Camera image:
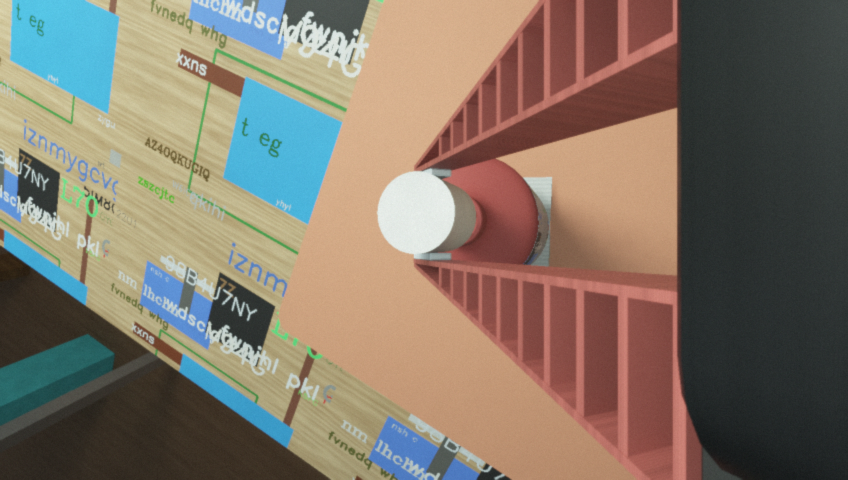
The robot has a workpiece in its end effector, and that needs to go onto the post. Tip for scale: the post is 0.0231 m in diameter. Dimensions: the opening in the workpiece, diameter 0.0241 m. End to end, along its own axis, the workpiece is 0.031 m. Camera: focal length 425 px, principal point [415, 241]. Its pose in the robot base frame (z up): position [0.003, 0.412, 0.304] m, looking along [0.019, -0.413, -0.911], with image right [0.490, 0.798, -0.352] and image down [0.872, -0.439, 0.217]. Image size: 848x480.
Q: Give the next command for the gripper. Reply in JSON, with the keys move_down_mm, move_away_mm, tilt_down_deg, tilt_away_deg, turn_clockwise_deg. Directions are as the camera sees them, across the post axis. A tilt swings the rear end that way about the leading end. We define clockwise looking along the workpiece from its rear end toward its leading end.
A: {"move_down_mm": -0.2, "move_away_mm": -0.2, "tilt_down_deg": 0, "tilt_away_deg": 0, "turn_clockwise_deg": 0}
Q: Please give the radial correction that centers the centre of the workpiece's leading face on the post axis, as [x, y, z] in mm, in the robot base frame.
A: [-0.1, 0.3, 0.0]
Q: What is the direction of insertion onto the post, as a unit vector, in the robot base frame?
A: [0.19, -0.11, -0.98]
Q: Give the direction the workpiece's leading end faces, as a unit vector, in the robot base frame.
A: [0.19, -0.10, -0.98]
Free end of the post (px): [456, 219]
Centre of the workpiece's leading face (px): [442, 217]
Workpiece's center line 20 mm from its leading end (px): [426, 214]
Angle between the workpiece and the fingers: 43 degrees
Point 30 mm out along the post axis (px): [435, 215]
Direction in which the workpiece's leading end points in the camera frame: [0.36, 0.00, 0.93]
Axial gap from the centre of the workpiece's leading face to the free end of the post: 20 mm
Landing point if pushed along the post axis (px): [456, 220]
